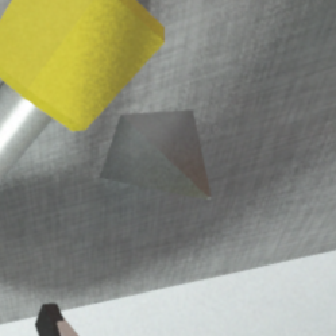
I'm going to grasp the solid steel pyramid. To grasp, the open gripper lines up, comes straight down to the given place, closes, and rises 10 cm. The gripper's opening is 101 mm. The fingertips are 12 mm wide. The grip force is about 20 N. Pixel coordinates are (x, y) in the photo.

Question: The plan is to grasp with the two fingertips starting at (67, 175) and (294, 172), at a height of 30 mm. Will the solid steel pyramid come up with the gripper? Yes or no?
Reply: Yes
